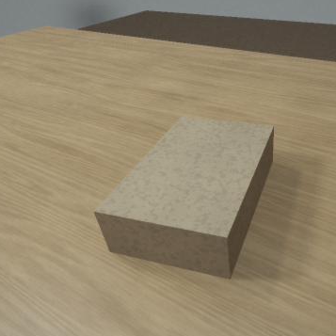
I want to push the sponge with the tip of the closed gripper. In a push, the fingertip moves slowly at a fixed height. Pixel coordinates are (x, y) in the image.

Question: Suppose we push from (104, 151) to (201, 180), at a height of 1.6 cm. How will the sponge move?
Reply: It slides along with almost no turn.
